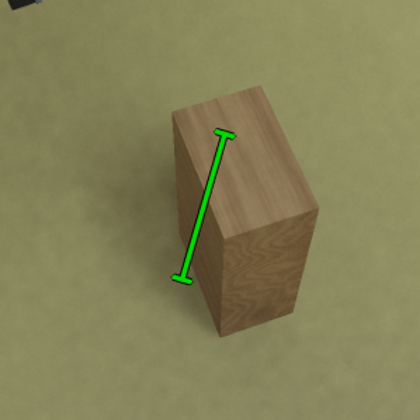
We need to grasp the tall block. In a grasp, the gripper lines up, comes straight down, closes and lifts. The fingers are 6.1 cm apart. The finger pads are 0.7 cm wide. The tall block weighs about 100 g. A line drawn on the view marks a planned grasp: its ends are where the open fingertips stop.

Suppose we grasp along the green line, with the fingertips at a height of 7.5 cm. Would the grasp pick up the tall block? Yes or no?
No
